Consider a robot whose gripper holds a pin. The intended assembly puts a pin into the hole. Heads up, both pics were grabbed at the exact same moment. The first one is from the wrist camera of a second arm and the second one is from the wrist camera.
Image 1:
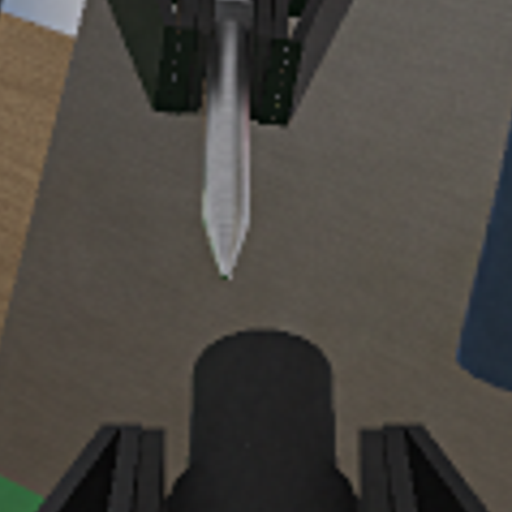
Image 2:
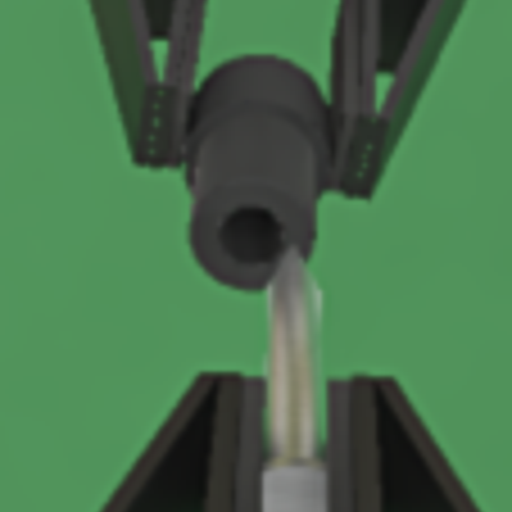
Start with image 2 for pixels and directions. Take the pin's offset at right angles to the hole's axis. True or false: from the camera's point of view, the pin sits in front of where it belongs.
True
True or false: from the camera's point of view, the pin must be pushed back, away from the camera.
True
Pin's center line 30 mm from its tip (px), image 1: (227,62)
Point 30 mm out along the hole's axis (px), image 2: (239,447)
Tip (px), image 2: (292,249)
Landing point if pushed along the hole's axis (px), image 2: (293,205)
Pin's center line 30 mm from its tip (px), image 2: (294,471)
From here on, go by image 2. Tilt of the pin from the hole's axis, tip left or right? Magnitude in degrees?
Left, 1 degree
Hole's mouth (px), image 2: (252,237)
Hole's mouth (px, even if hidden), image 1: (262,373)
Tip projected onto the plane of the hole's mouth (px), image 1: (223,342)
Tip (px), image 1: (225,277)
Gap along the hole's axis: 7.5 mm
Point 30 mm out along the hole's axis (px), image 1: (262,142)
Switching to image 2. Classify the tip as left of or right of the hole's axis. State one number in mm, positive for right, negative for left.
3.9
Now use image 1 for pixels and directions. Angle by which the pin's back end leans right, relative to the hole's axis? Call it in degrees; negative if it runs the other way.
-1
